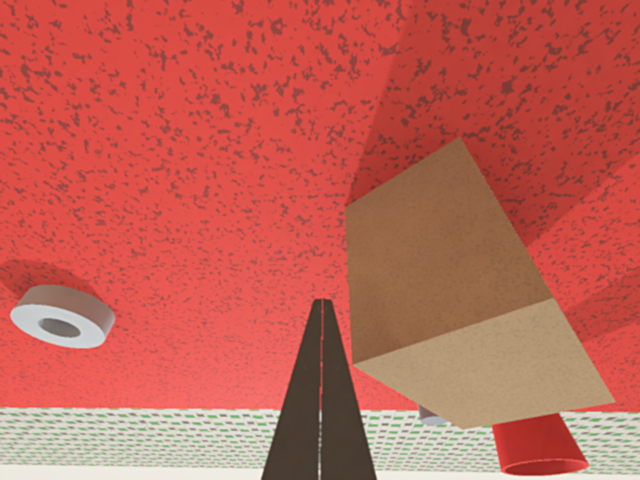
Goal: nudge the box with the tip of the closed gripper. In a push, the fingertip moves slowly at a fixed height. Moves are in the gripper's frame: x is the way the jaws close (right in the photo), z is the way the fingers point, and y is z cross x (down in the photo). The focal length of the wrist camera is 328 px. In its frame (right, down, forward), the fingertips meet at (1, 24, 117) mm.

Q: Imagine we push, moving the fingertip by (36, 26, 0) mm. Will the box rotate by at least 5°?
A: No.

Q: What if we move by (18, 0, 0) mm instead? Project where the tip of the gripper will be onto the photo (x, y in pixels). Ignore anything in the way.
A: (372, 307)

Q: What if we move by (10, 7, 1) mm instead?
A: (348, 316)
